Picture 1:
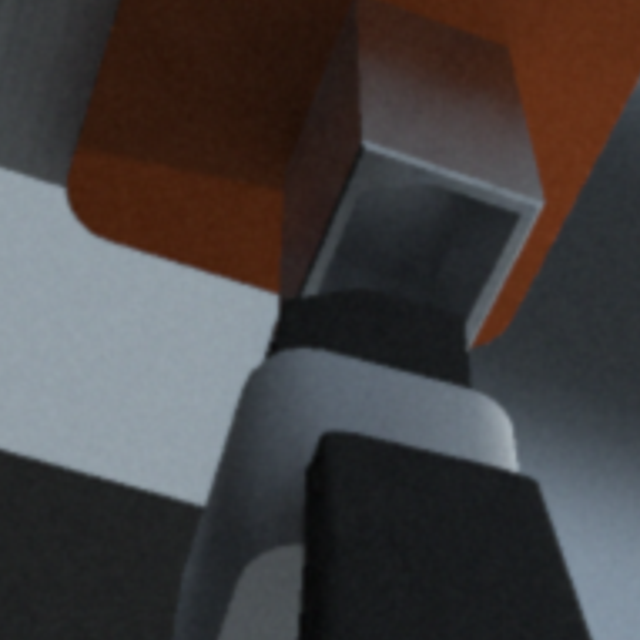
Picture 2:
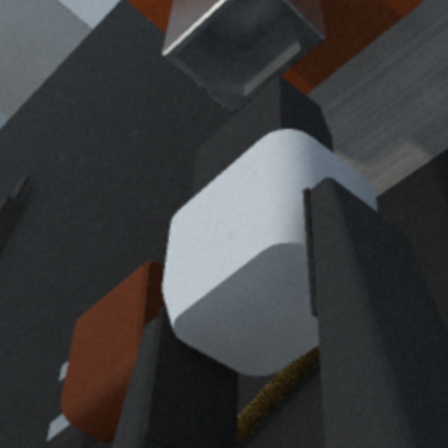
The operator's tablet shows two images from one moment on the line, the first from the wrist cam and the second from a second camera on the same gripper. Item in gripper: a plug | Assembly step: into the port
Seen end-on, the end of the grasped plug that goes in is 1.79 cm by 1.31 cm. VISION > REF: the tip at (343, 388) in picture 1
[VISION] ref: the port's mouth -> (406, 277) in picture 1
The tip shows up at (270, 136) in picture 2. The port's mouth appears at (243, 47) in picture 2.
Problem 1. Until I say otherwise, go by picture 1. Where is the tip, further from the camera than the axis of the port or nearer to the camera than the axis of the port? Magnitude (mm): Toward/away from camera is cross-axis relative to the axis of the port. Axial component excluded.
nearer, 2.3 mm
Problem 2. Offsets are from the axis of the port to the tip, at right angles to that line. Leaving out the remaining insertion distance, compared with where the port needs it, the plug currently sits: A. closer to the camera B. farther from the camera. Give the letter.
A
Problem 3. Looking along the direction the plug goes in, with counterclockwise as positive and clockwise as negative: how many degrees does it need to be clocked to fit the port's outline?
-4°
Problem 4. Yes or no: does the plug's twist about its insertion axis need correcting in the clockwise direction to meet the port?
Yes
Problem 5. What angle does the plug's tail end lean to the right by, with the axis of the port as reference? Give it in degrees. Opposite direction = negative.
-1
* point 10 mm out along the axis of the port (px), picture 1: (411, 340)
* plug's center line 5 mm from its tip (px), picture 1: (342, 425)
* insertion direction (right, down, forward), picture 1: [0.00, -0.60, 0.80]
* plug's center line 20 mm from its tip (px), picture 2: (271, 232)
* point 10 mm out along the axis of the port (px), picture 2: (242, 78)
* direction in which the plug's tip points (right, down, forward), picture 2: [0.01, -0.64, 0.77]
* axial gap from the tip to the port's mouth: 19.6 mm
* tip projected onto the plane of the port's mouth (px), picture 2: (269, 70)
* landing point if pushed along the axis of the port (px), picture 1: (341, 257)
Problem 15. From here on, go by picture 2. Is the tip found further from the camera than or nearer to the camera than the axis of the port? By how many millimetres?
further, 4.2 mm
